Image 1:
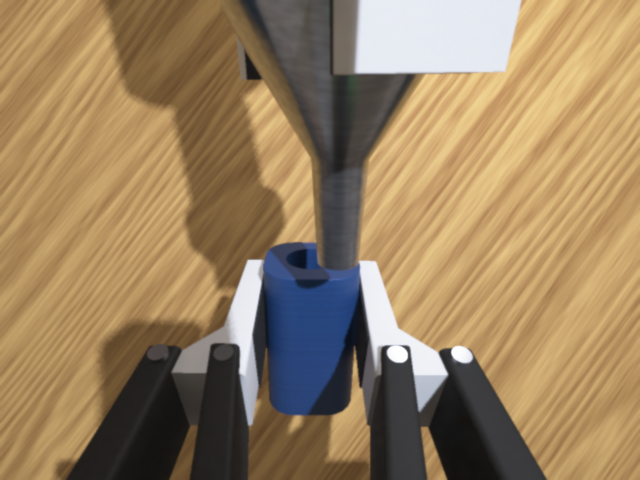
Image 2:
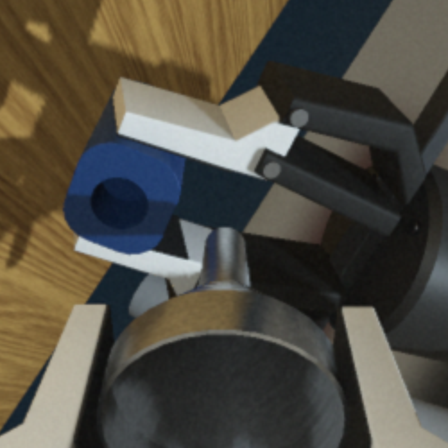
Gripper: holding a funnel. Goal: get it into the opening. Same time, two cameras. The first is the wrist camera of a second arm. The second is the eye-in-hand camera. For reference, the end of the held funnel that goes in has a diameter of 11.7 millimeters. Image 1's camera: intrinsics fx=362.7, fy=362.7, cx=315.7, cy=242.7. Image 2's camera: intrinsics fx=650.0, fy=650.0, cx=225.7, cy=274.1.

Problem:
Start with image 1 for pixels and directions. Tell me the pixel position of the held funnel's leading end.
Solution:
[337, 261]
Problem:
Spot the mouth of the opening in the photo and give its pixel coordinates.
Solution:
[309, 258]
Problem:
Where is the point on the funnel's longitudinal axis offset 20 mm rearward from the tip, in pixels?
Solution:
[339, 172]
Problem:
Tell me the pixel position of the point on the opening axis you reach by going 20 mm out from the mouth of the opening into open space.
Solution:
[310, 194]
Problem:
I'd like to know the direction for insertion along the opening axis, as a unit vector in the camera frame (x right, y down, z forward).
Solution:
[-0.02, 0.92, 0.39]
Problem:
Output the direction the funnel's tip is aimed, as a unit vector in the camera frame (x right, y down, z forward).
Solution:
[0.00, 0.92, 0.40]
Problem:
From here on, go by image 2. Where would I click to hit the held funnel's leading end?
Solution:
[224, 244]
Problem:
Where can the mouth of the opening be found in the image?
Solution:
[119, 203]
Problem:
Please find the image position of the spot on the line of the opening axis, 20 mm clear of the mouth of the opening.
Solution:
[106, 244]
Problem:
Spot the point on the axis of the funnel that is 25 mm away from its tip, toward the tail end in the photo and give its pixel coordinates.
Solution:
[224, 307]
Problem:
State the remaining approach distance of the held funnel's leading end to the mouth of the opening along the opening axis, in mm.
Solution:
11.7 mm
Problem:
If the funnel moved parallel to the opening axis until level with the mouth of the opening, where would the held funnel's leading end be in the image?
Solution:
[225, 220]
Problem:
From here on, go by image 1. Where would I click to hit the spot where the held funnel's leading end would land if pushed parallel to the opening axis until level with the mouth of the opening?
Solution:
[335, 305]
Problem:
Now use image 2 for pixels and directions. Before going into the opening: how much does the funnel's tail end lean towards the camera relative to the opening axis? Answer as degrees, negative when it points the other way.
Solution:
-1
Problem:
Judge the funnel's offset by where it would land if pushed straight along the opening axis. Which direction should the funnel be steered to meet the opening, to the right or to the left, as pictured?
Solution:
It should be steered to the left.
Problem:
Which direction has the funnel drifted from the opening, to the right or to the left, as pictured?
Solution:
It has drifted to the right.
